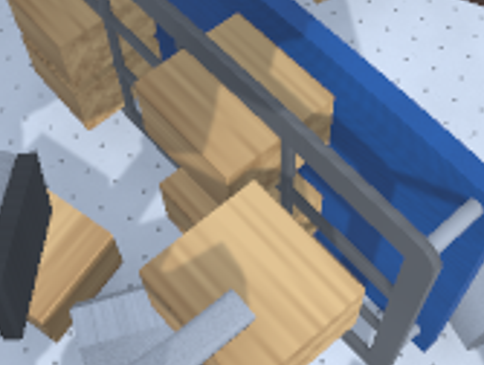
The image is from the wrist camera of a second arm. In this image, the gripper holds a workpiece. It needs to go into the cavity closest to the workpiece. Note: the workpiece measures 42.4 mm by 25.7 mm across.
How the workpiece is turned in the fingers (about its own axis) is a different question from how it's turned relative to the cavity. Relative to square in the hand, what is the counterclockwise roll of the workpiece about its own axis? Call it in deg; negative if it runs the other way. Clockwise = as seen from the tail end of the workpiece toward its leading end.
13.2
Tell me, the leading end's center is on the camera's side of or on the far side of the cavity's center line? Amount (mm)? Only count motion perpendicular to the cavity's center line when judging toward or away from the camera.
Unclear from this view: probably between 2 mm to the camera's side and 8 mm to the far side. I'd look again from closer, or from another side.
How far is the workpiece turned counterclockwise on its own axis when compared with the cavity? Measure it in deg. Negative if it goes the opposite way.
0.0
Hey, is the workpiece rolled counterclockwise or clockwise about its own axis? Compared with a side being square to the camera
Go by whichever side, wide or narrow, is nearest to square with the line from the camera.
Counterclockwise
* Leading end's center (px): (307, 251)
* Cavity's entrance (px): (341, 222)
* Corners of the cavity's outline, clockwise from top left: (288, 146), (404, 257), (390, 295), (287, 193)
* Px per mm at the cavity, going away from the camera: 1.3
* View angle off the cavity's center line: 69.2°
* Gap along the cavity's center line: 13 mm
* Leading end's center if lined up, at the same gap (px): (307, 251)
